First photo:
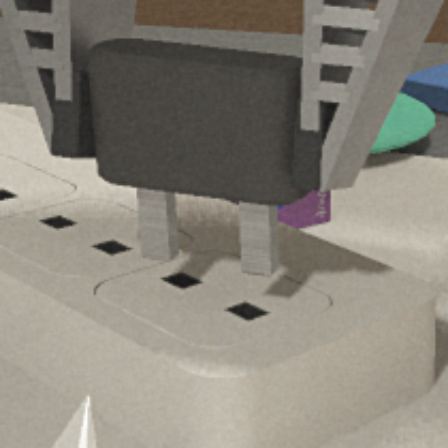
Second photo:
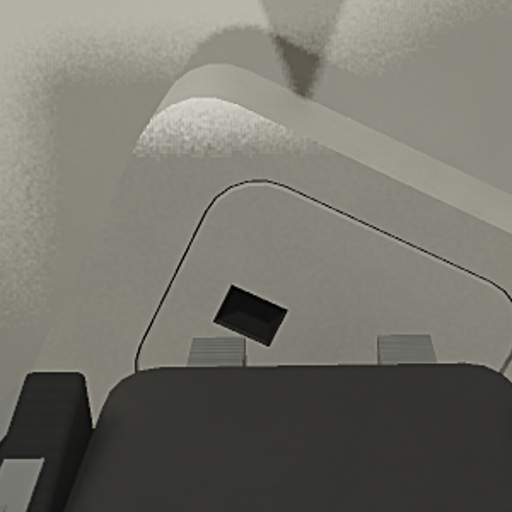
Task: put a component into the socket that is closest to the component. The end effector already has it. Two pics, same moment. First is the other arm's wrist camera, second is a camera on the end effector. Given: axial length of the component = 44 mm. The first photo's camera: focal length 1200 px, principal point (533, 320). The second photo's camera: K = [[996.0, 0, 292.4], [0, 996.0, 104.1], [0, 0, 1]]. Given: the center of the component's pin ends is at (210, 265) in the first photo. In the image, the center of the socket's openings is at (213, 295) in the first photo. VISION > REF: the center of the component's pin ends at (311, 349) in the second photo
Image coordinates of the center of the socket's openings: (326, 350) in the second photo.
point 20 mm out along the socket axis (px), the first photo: (208, 206)
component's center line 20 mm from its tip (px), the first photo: (205, 171)
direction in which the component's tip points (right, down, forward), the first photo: [-0.06, 0.91, 0.41]
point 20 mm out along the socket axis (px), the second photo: (331, 433)
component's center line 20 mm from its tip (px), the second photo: (313, 442)
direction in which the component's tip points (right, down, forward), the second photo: [0.01, -0.23, 0.97]
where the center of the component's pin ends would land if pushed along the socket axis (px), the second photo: (310, 316)
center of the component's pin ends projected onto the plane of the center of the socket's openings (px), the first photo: (212, 305)
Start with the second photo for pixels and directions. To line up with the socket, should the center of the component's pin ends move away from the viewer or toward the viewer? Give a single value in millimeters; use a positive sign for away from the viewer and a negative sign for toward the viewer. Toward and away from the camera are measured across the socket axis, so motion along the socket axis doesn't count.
4.8
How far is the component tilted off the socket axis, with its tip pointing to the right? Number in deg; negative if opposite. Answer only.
0
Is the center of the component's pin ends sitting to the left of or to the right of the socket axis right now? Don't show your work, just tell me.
left
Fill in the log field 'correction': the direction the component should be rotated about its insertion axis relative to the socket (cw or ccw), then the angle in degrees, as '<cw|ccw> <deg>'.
cw 27
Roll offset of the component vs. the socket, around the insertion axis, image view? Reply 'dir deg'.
ccw 27
